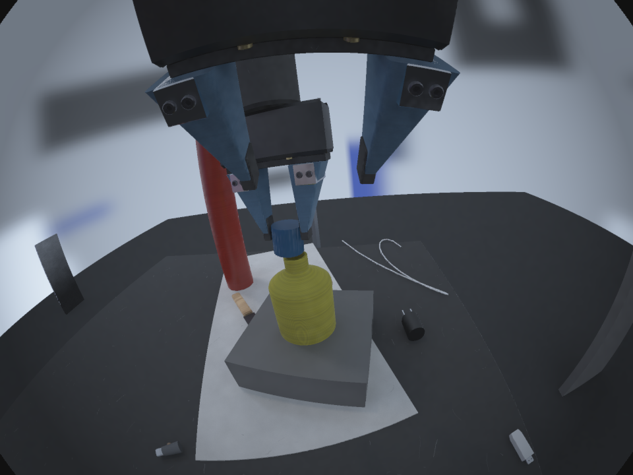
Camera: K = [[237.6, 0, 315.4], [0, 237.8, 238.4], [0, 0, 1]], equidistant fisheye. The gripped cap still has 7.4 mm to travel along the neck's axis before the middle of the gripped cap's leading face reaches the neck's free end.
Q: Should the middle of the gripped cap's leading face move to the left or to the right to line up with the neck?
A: right
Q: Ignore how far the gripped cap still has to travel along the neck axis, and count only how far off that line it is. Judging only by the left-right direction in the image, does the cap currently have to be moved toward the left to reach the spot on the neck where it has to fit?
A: No
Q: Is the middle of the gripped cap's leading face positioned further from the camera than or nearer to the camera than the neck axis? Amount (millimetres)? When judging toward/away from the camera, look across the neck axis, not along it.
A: Unclear from this view: probably between 5.0 mm nearer and 6.0 mm further. A closer look or another angle would help.
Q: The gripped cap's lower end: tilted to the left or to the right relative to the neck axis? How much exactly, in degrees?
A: left, 4 degrees
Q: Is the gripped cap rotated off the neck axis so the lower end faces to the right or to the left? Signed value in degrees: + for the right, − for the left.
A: -4
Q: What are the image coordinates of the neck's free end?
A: [294, 255]
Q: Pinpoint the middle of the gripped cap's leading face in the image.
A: [289, 250]
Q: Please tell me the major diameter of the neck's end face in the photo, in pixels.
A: 23 px
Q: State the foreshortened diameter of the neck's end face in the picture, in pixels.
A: 10 px
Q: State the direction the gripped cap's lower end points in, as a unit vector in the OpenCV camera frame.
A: [0.04, 0.92, 0.39]
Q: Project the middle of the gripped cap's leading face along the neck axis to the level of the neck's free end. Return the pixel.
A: [290, 257]
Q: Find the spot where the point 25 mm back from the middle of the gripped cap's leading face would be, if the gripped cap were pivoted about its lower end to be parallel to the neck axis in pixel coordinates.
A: [284, 226]
